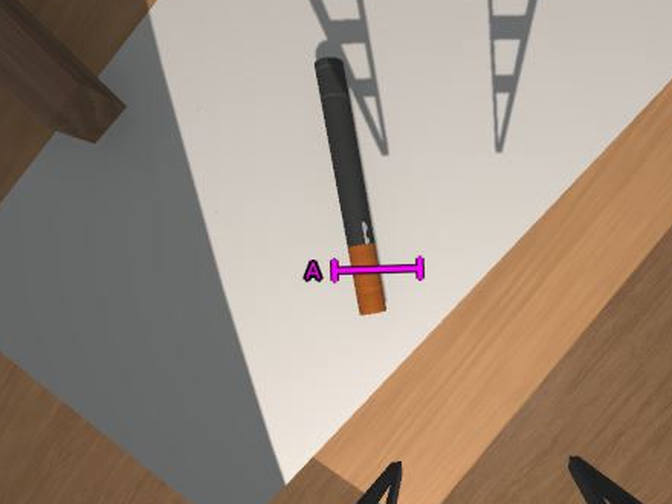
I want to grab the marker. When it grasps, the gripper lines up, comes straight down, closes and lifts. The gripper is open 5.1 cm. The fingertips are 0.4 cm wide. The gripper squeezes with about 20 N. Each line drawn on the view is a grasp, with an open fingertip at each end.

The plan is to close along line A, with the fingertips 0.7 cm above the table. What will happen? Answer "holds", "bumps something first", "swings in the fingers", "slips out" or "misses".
holds
